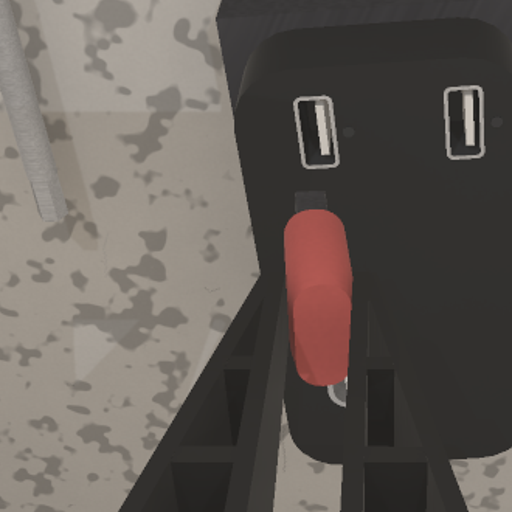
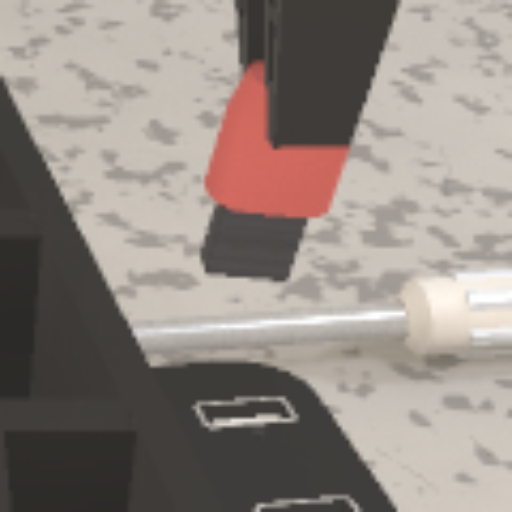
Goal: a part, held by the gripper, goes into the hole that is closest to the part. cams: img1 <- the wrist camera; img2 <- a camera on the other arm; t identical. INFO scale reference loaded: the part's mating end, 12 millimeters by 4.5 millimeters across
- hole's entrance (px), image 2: [245, 412]
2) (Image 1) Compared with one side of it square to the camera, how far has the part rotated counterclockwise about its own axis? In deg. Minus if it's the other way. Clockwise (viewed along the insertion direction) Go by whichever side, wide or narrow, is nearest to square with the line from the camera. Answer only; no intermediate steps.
-3.3
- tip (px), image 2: [242, 269]
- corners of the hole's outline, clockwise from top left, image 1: [297, 101], [327, 98], [335, 163], [306, 165]
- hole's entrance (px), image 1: [316, 133]
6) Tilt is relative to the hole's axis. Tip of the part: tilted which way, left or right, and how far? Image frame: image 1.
5.3° to the left
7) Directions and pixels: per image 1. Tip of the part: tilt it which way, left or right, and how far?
5.3° to the right
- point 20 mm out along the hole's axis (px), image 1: [309, 199]
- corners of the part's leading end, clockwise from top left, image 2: [198, 256], [279, 264], [287, 283], [205, 275]
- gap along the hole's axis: 0.0236 m
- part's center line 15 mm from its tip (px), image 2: [271, 180]
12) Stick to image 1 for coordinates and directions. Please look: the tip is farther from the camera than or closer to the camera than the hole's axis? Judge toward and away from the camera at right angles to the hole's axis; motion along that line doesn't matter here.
farther
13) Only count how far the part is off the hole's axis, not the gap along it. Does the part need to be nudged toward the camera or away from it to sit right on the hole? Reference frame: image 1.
Toward it
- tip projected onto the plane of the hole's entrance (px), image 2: [228, 414]
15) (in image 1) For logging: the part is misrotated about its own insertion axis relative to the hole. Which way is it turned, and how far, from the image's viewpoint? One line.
clockwise 4.4 degrees
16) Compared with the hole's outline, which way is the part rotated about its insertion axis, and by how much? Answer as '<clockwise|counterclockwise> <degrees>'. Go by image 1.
clockwise 4.4
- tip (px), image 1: [311, 226]
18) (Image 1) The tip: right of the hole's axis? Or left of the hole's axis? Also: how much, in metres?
right, 0.0007 m
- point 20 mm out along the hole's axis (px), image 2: [257, 290]
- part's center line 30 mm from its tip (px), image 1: [323, 330]
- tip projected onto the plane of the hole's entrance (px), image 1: [319, 146]
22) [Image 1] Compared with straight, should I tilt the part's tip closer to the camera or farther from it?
Closer to the camera.
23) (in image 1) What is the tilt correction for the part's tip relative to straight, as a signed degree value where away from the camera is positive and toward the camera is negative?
-9.3°
